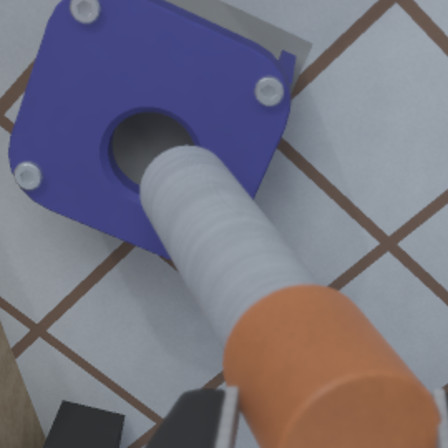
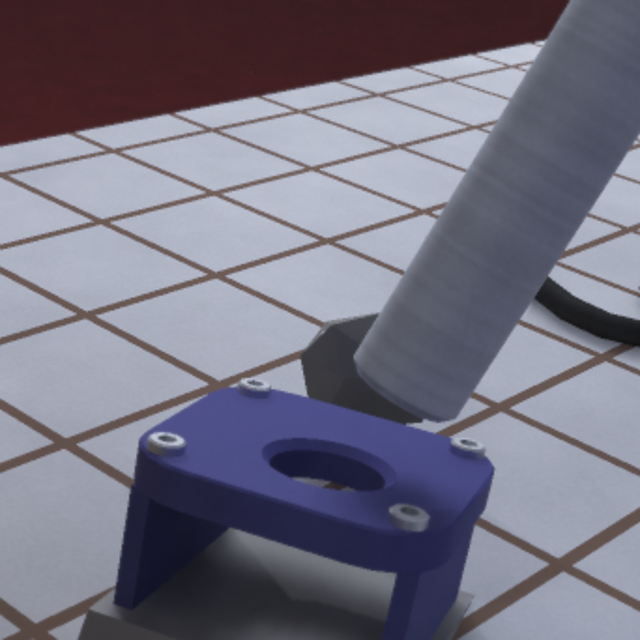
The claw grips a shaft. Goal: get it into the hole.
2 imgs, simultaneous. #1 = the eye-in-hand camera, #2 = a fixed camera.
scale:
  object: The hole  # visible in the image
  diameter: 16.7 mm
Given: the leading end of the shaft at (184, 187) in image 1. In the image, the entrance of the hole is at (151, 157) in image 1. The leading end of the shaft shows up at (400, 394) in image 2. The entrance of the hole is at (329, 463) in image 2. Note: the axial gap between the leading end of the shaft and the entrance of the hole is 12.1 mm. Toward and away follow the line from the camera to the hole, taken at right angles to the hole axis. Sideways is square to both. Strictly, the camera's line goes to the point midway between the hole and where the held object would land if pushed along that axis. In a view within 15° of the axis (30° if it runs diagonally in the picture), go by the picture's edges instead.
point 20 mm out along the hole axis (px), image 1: (134, 194)
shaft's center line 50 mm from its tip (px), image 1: (262, 303)
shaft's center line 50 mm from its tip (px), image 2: (605, 68)
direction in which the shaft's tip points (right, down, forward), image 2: [-0.49, 0.82, 0.30]
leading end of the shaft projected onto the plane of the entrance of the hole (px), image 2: (382, 475)
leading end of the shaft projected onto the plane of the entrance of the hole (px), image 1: (191, 165)
